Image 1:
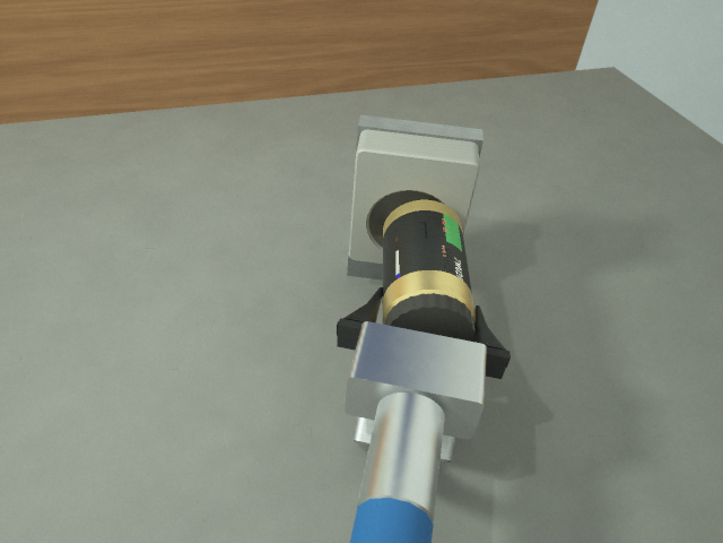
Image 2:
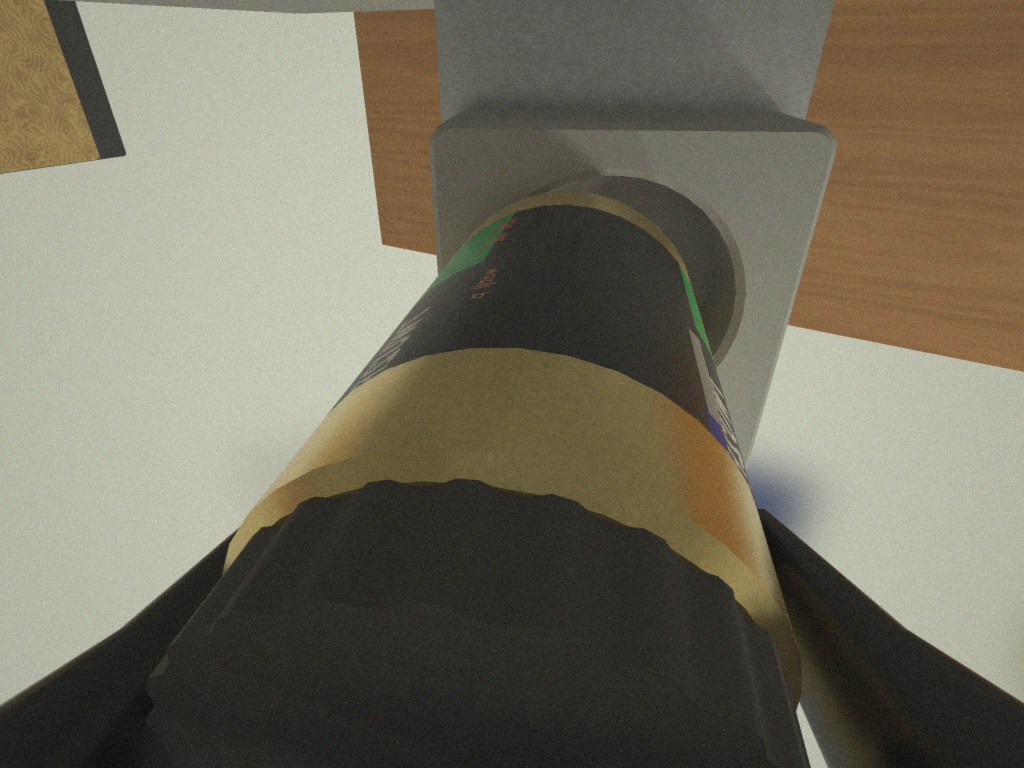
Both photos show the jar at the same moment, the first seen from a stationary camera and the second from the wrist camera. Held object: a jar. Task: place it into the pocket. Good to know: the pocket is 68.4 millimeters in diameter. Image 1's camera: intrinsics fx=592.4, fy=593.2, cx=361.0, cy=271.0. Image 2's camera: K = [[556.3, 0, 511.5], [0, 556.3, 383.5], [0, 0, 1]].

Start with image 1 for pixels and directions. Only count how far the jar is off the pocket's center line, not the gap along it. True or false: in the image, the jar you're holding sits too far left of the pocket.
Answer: False
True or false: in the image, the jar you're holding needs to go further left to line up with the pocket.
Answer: True
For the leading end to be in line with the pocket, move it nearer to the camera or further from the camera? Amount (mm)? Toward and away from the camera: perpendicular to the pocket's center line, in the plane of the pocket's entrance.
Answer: Nearer, 0.7 mm
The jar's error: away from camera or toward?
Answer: Away from the camera.
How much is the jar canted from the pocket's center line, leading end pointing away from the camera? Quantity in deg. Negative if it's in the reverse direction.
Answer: 0
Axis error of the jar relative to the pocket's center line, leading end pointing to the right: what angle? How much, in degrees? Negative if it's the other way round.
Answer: -5
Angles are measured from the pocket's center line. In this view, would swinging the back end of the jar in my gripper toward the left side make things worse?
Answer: No
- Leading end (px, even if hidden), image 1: (422, 230)
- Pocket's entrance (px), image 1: (409, 226)
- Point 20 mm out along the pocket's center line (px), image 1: (408, 242)
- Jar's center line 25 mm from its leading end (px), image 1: (423, 250)
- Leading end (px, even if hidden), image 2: (566, 314)
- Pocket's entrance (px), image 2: (603, 311)
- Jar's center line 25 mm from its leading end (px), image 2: (556, 359)
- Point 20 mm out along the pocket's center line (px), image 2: (608, 345)
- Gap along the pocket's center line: 2.7 mm
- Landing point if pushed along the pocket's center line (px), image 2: (566, 310)
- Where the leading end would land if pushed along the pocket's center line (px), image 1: (422, 228)
